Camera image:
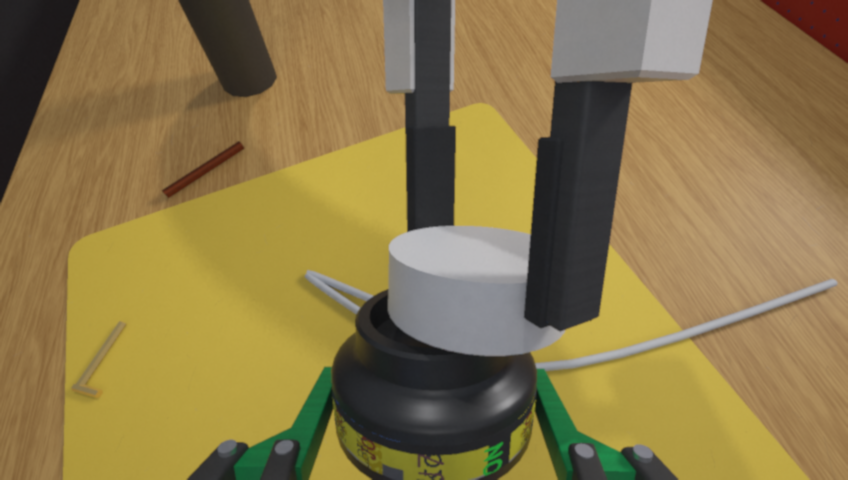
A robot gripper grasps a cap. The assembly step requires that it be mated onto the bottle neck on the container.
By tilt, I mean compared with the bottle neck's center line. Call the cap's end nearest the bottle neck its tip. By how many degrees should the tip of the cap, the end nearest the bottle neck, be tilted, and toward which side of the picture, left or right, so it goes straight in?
2.2° to the right

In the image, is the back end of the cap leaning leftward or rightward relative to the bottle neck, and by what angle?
Rightward, 2.2°

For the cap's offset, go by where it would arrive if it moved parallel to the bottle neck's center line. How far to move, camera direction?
2 mm away from the camera.

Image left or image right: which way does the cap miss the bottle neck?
Image right

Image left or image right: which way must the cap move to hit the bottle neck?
Image left

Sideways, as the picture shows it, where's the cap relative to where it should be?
Too far right

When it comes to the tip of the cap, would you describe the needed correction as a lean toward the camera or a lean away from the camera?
Away

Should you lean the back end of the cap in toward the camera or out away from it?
toward
